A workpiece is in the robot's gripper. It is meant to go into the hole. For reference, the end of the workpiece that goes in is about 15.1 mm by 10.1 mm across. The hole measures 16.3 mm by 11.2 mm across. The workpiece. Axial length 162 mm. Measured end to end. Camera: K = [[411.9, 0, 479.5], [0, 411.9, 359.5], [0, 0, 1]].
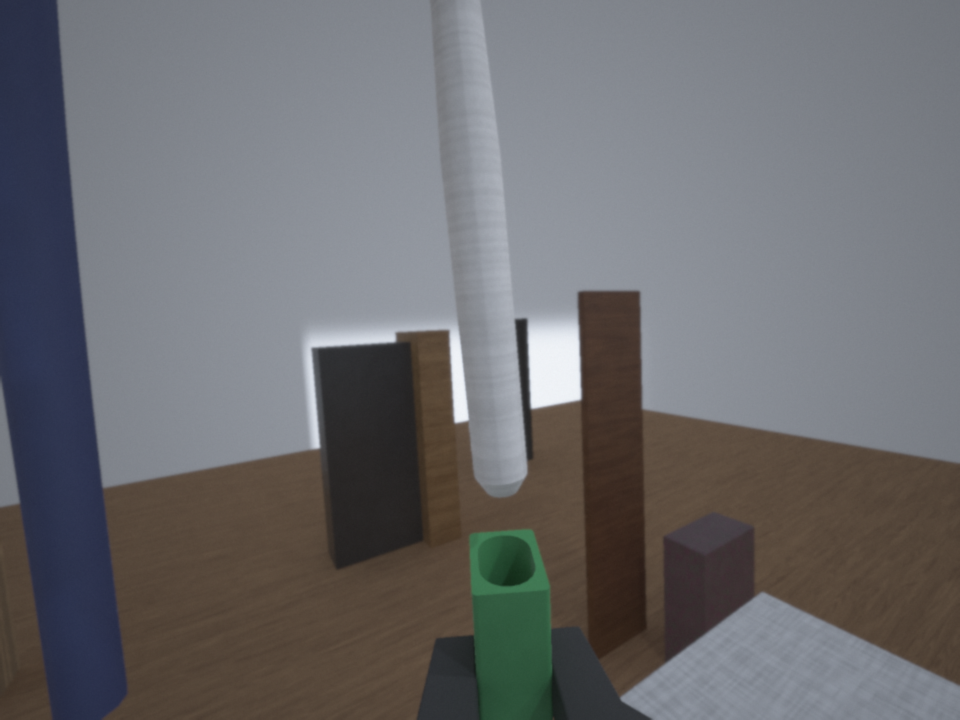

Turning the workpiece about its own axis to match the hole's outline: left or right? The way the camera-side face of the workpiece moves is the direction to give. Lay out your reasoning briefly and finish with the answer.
Across its leading end, its midline runs from (486, 487) to (517, 484)
Matched to the hole, that would run from (486, 487) to (516, 484)
So it's rolled about 2° left
Final answer: Right

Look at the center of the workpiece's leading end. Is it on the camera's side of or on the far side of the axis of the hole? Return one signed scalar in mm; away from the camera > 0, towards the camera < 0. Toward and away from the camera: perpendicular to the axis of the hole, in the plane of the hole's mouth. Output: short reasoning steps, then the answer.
Leading end at (501, 485), hole at (505, 558)
Gap along the axis ≈ 16.0 mm
Pushed straight in, it lands at (505, 558)
Its miss has a component of 0.5 px towards the camera
Scale that way ≈ 3.14 px/mm
Offset = 0.5 / 3.14 = 0.2 mm
Final answer: -0.2

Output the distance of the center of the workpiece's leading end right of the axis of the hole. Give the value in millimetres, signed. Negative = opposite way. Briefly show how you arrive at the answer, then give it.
Leading end at (501, 485), hole at (505, 558)
Gap along the axis ≈ 16.0 mm
Pushed straight in, it lands at (505, 558)
Its miss has a component of 0.6 px left
Scale that way ≈ 4.9 px/mm
Offset = 0.6 / 4.9 = 0.1 mm
Final answer: -0.1

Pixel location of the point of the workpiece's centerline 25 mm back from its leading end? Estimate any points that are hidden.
(489, 361)

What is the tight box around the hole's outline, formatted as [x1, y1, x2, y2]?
[477, 535, 535, 586]

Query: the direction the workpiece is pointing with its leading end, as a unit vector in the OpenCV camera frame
[0.10, 0.98, 0.17]

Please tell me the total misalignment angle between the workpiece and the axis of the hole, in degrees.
3
